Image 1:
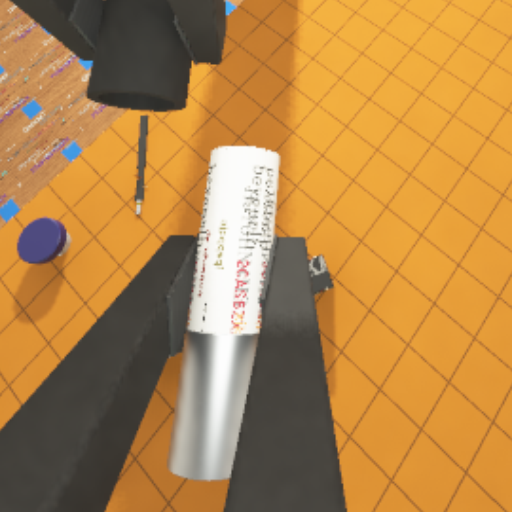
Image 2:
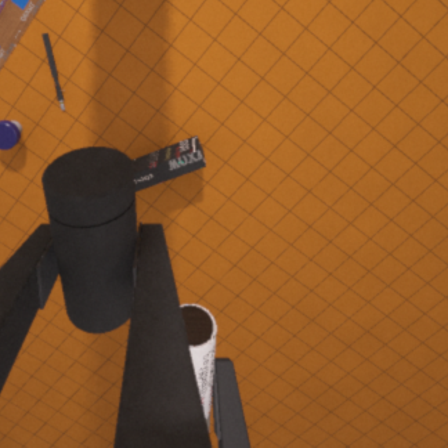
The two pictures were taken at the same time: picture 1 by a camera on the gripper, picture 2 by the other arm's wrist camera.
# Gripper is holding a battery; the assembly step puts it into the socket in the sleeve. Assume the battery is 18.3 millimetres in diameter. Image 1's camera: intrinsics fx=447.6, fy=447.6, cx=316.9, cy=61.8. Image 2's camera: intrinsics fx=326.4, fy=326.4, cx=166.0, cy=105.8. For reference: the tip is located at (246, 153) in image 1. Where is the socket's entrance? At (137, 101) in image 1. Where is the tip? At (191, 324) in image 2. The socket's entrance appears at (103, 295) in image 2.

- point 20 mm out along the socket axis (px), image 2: (107, 330)
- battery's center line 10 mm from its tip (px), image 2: (190, 344)
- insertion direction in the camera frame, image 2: [0.00, -0.91, -0.41]
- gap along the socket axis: 13.6 mm
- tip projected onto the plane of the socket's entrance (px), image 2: (192, 299)
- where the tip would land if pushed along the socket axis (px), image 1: (250, 104)

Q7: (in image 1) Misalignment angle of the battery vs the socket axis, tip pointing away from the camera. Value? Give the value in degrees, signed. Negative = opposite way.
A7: 6.8

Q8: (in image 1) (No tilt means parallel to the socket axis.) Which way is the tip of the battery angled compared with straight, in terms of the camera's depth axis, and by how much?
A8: Away from the camera, 6.8°

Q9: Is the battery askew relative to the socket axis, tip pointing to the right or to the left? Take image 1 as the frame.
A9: right

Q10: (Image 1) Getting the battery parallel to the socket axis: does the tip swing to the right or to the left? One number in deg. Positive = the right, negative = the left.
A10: -2.4

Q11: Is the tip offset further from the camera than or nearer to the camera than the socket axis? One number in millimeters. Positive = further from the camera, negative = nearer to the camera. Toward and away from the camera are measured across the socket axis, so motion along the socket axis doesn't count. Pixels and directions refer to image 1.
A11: -10.8

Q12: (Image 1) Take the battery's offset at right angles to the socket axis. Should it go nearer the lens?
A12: No
